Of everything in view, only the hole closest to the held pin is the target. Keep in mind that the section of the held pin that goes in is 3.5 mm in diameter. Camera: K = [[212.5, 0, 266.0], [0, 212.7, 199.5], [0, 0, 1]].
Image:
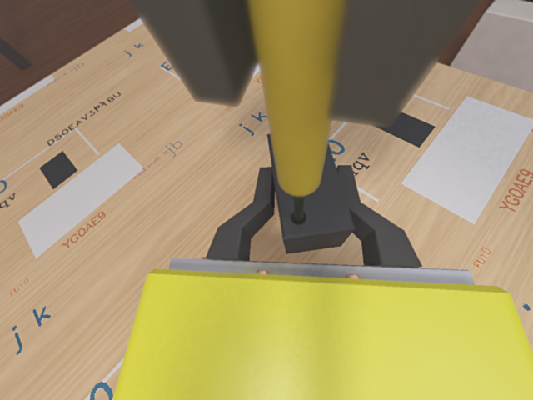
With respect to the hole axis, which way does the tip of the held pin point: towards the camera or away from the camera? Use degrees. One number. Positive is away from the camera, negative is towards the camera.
0

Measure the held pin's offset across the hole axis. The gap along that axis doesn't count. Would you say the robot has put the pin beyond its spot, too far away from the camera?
No

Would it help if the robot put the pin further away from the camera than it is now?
Yes
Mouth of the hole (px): (298, 217)
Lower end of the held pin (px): (298, 219)
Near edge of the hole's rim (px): (298, 224)
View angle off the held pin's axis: 20°
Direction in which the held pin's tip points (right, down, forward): [0.13, 0.42, 0.90]
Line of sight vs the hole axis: 20°
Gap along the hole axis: 0.2 mm
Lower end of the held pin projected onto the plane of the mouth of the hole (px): (298, 219)
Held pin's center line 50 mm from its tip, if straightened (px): (299, 135)
